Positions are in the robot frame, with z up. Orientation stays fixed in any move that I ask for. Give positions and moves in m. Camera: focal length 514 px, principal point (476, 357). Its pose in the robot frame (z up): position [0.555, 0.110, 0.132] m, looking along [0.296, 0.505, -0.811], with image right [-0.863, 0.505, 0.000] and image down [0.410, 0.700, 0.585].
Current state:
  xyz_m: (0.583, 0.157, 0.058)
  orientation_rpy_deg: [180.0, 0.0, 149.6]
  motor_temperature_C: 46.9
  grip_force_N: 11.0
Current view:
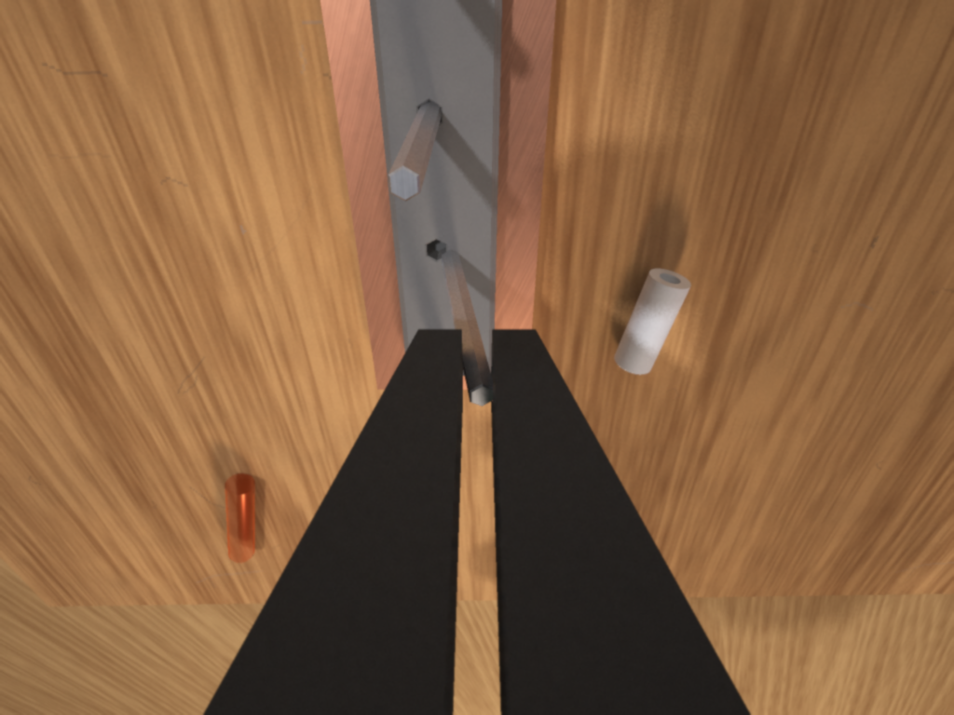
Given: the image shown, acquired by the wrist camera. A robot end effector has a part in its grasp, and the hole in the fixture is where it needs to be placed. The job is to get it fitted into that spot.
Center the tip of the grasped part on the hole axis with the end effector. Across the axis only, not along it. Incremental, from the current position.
(0.002, -0.003, 0.000)
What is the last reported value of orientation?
[180.0, 0.0, 149.6]
